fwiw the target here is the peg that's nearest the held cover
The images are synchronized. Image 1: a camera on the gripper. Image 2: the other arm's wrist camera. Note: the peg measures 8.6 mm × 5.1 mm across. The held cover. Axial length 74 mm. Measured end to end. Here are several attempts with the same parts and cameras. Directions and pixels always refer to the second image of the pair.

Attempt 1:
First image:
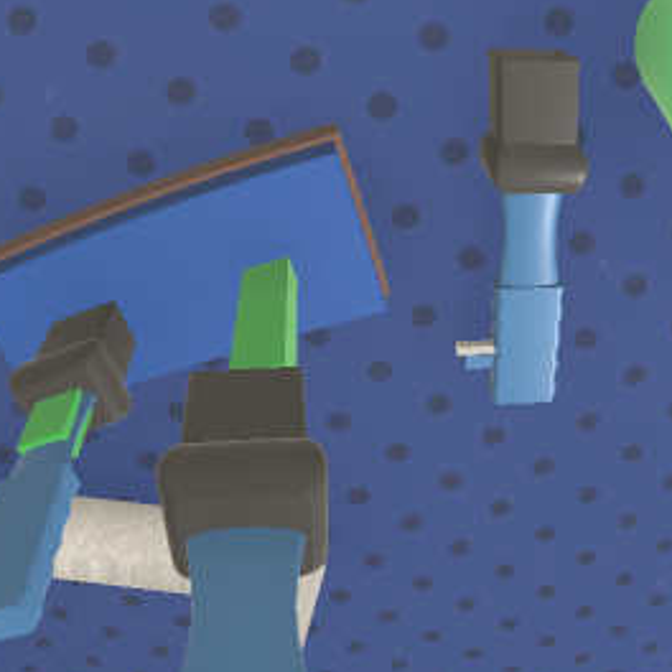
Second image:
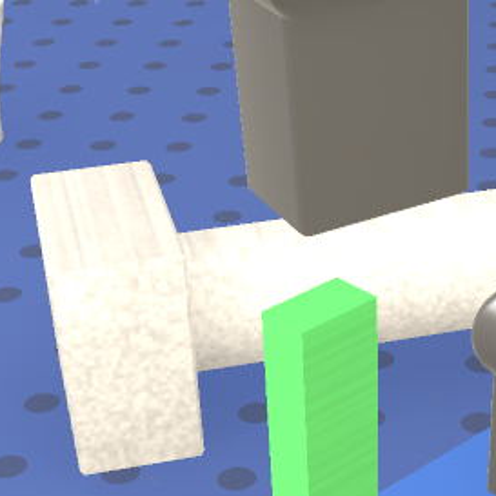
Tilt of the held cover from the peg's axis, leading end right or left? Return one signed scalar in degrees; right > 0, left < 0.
2
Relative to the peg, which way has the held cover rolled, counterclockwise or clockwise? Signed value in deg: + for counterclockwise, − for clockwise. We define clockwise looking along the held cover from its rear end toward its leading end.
-16
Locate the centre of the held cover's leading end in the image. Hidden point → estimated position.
(357, 190)
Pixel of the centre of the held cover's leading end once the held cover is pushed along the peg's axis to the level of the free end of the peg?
(358, 329)
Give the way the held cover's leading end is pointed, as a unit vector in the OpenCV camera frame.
[0.07, 0.82, 0.57]

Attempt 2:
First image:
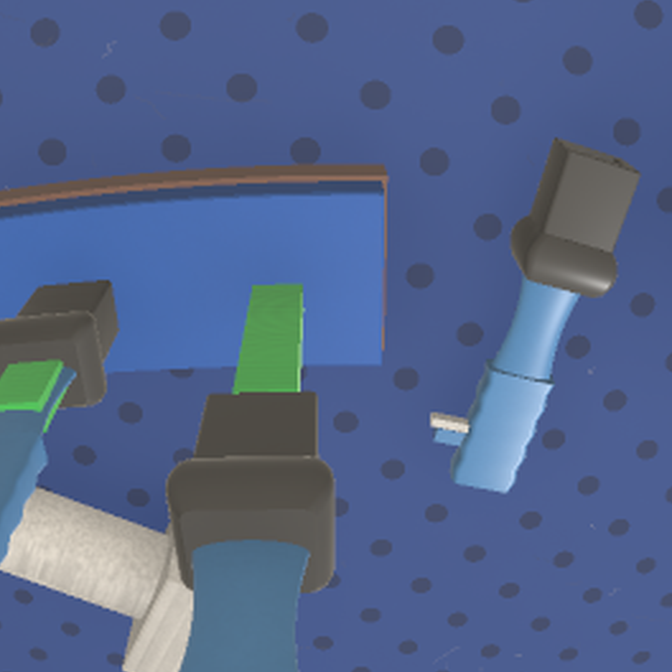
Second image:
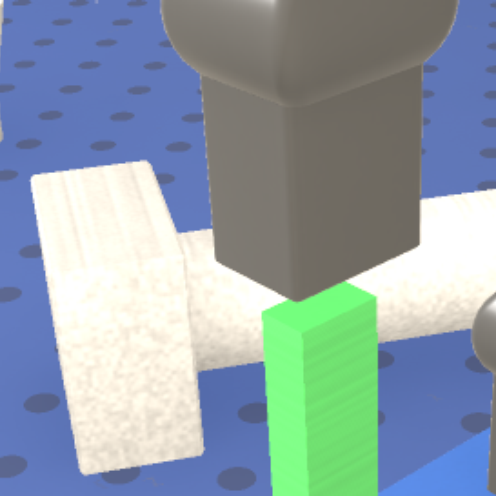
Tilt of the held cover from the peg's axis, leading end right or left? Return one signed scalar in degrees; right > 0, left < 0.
0
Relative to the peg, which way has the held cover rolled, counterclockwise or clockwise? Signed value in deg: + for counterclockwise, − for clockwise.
0
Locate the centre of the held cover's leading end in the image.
(318, 254)
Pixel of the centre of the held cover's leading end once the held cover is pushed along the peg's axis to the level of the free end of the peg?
(319, 304)
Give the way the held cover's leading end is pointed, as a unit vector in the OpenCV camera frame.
[0.04, 0.82, 0.57]

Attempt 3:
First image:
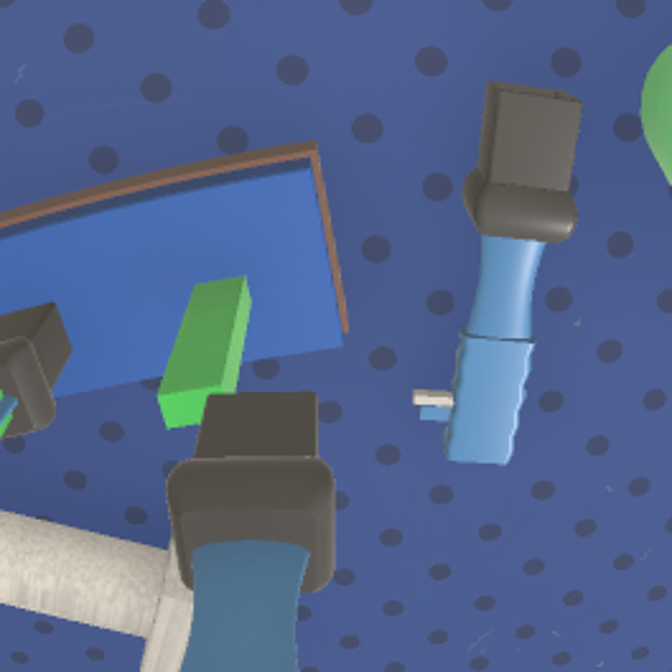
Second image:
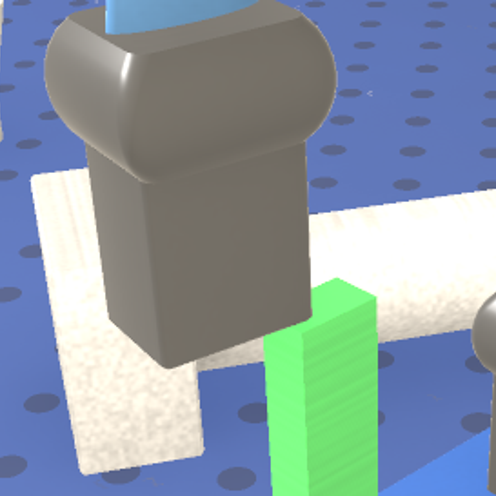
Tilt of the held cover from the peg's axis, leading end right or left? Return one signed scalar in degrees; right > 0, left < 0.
0
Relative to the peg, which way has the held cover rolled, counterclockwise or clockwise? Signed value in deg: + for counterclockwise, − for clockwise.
-9
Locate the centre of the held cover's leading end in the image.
(210, 319)
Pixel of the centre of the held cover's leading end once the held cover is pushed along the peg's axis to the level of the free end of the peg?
(210, 321)
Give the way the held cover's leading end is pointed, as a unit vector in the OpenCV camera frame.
[0.04, 0.82, 0.57]

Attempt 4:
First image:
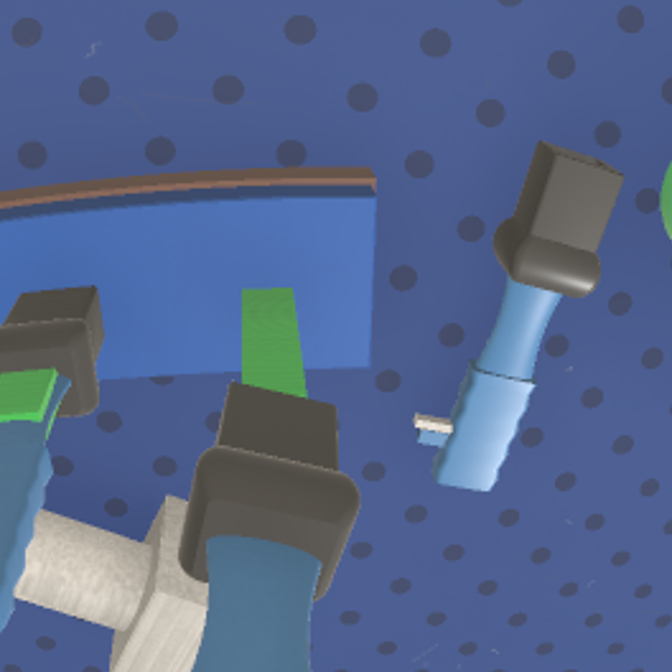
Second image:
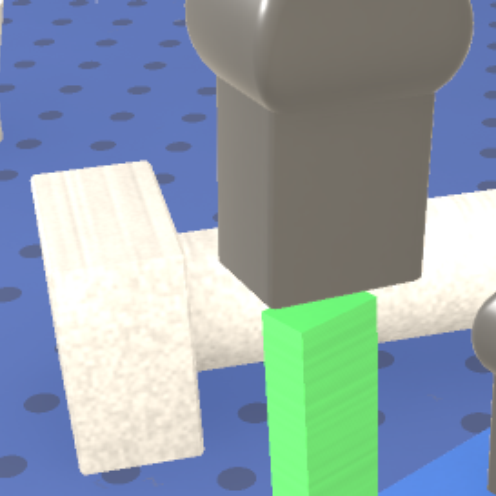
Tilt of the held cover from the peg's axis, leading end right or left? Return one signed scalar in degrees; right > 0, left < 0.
-3
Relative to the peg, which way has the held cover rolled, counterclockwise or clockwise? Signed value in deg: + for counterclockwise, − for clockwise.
-15
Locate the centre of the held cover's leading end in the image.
(319, 270)
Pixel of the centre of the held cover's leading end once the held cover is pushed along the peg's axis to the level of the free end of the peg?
(320, 304)
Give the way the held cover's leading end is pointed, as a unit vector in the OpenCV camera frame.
[-0.02, 0.85, 0.52]

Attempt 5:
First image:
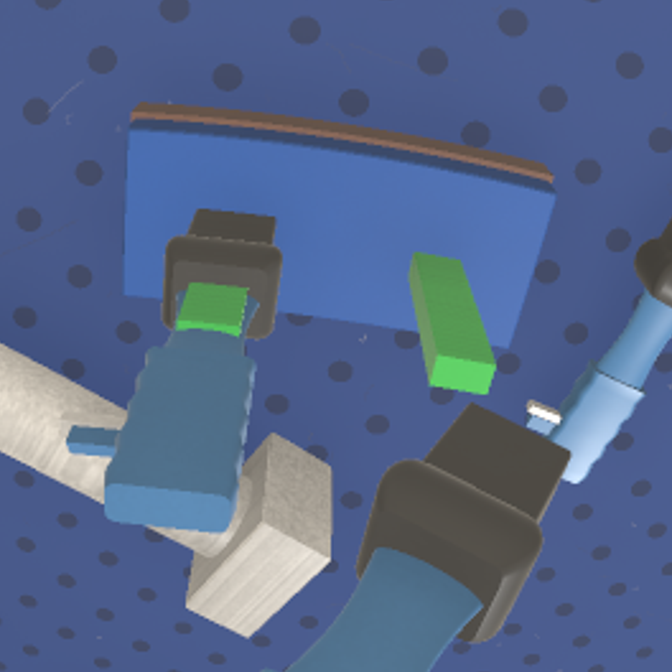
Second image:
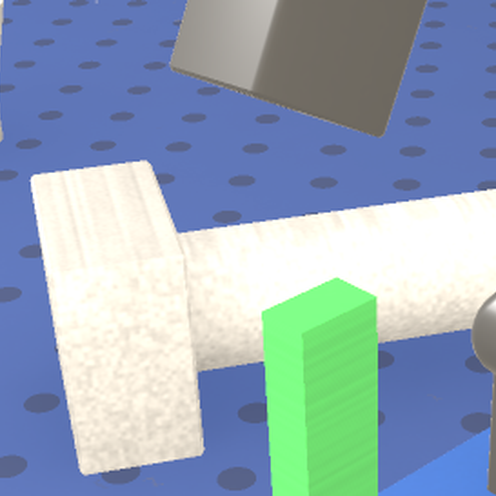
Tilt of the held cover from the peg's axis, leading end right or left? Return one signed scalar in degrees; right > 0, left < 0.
-20
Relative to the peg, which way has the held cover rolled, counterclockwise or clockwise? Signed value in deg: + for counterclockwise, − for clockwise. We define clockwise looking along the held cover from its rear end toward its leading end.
-1
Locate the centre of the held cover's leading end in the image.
(277, 104)
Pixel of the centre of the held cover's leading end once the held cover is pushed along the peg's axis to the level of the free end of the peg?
(287, 318)
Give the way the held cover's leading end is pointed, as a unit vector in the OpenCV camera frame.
[-0.30, 0.93, 0.22]

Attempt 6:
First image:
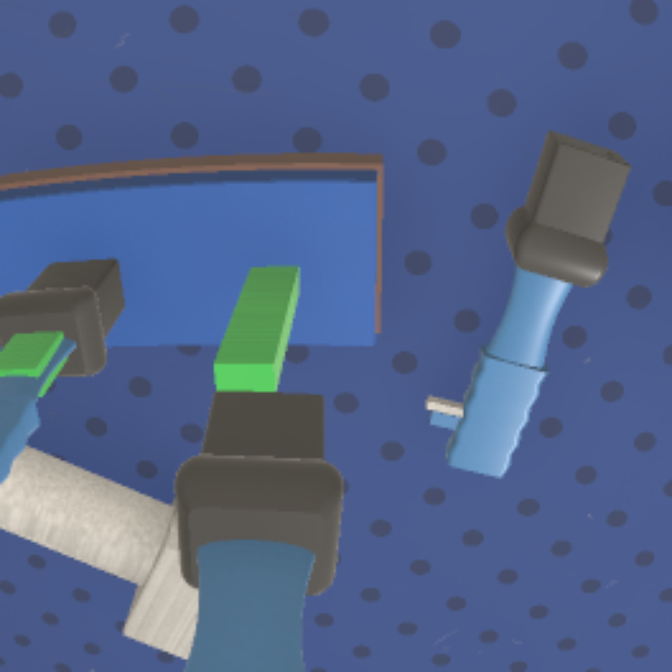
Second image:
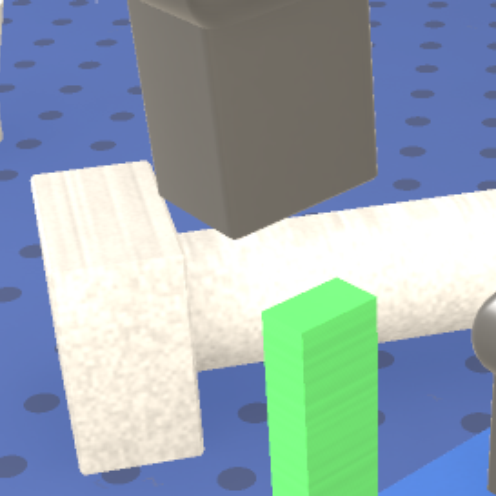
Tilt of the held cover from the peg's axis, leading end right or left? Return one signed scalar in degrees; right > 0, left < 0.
3
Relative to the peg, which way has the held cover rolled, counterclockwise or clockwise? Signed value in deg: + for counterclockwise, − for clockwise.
-4
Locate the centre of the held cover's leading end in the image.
(268, 187)
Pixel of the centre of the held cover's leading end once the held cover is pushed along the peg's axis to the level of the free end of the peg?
(275, 324)
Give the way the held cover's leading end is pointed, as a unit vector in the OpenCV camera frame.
[0.08, 0.79, 0.61]
